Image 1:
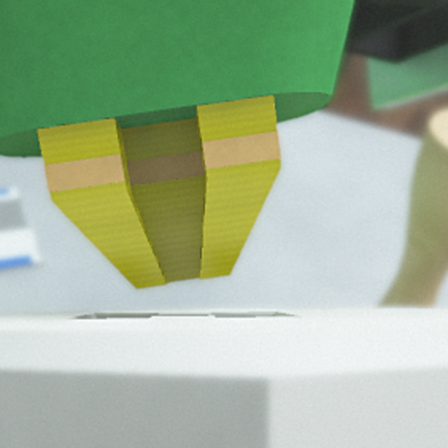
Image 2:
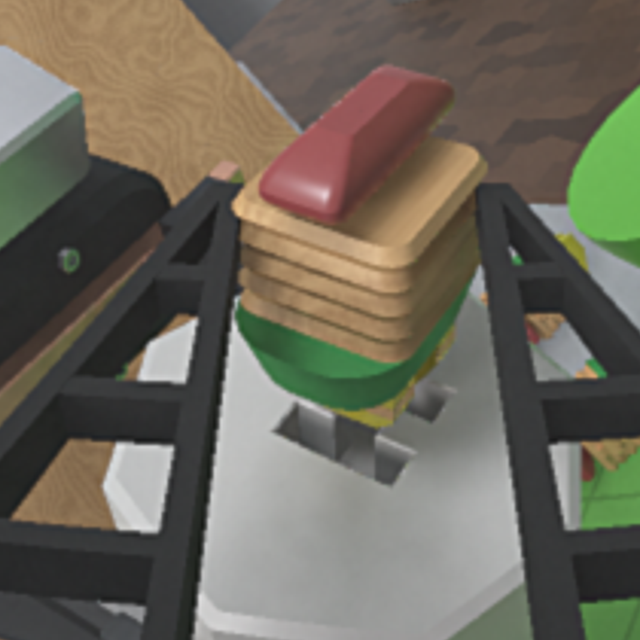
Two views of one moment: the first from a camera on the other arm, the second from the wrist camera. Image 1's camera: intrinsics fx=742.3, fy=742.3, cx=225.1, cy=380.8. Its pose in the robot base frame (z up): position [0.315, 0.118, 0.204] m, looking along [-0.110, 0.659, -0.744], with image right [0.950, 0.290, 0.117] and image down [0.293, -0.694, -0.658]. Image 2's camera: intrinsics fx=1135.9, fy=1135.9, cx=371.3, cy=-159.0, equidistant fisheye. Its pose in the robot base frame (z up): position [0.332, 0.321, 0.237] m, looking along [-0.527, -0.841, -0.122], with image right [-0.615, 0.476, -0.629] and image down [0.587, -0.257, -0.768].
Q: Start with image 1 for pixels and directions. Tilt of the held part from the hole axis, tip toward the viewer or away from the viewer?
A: away

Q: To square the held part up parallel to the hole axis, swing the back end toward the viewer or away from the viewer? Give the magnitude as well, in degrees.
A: 4 degrees away

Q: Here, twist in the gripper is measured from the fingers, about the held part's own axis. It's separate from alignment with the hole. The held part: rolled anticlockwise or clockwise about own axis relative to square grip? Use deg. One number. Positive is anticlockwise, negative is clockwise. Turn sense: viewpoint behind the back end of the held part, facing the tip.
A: -29

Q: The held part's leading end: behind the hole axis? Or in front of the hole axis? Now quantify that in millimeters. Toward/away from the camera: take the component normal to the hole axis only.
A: 0 mm

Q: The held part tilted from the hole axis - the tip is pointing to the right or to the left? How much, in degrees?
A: 8 degrees right

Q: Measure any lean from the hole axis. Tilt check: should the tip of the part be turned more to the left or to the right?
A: left
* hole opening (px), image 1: (183,314)
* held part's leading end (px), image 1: (183,280)
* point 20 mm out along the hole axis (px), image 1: (180,102)
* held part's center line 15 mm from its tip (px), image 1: (158,119)
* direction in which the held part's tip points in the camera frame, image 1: [0.14, 0.97, 0.20]
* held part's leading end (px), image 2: (364,399)
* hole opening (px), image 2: (364,411)
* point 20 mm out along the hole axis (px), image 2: (364,331)
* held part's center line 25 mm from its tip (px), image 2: (364,272)
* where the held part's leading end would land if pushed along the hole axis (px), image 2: (364,412)
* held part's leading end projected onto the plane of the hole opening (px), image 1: (184,314)
